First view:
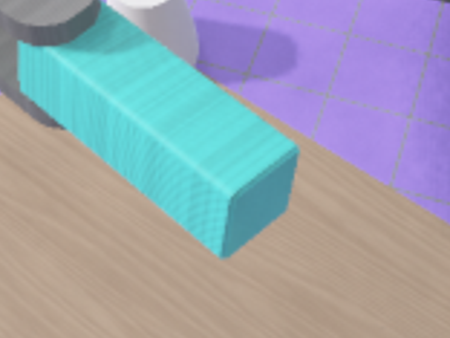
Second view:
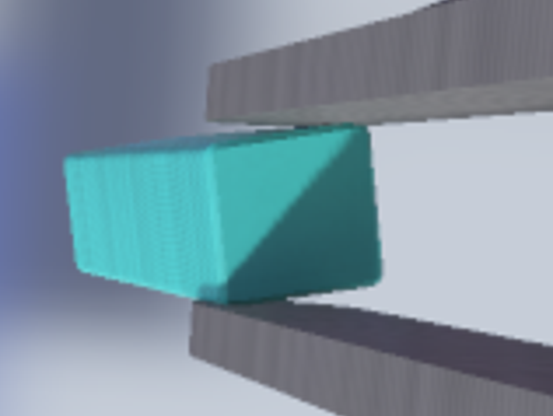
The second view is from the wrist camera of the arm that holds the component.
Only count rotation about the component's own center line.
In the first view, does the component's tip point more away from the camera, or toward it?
Toward

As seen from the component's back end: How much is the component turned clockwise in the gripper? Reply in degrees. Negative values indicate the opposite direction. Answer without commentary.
-10

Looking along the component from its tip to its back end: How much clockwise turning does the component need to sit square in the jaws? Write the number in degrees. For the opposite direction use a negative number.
-10
